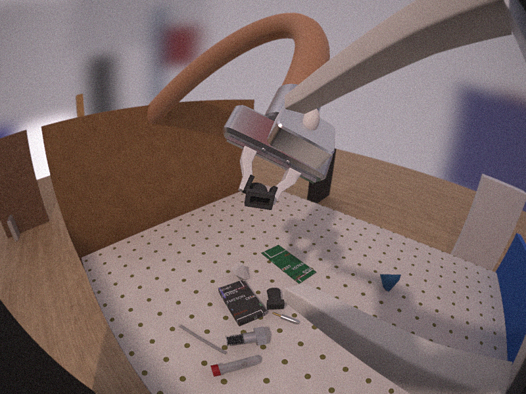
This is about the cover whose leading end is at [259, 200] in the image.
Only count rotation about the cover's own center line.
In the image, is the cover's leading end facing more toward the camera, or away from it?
toward
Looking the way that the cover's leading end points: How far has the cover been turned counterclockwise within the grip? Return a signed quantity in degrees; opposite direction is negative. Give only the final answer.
-15
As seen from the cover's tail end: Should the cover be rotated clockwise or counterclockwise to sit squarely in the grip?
counterclockwise
